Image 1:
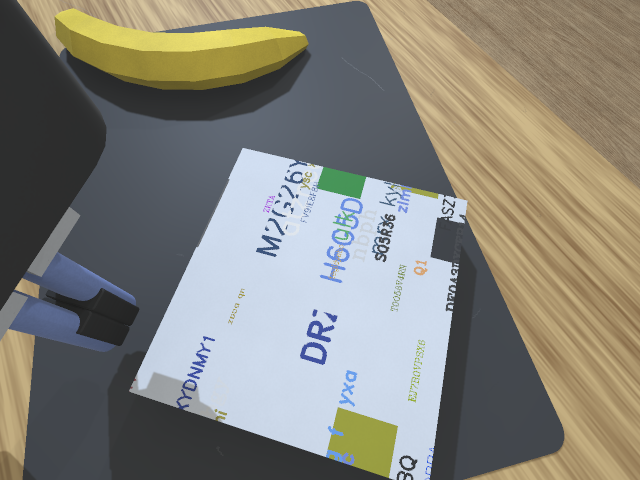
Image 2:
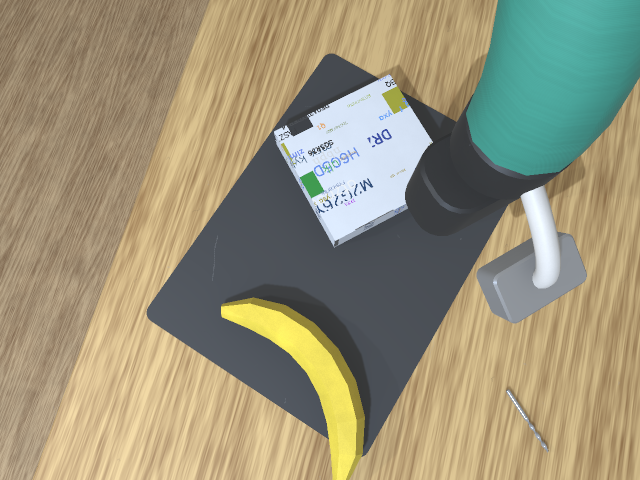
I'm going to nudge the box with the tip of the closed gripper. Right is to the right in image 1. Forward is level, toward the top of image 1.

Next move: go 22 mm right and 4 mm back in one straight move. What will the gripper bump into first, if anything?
The box
